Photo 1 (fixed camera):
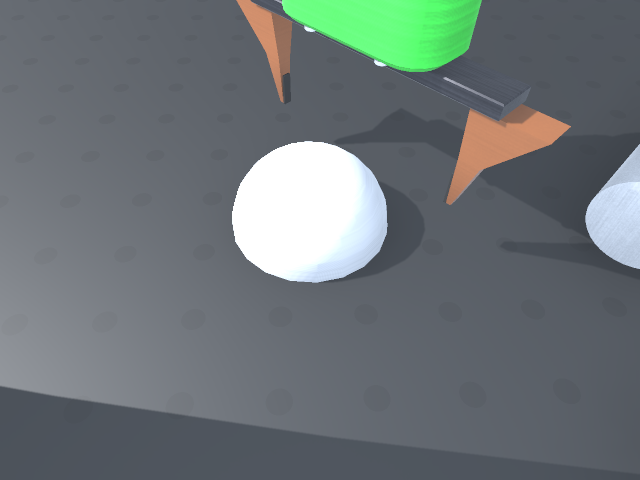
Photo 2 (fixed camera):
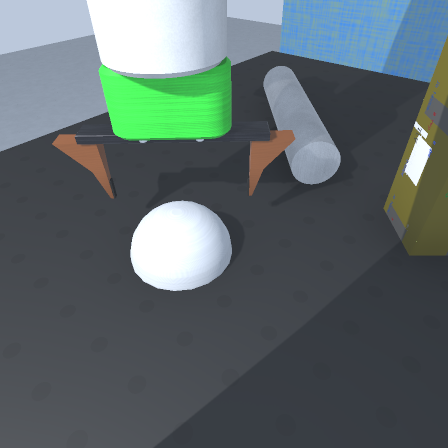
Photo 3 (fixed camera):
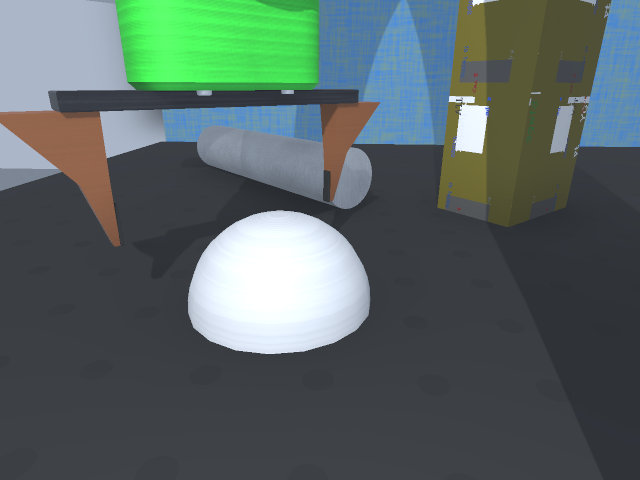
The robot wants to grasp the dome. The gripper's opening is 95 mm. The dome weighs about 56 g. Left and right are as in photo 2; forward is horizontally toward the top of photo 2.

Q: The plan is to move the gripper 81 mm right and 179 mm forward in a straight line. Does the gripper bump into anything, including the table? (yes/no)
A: yes
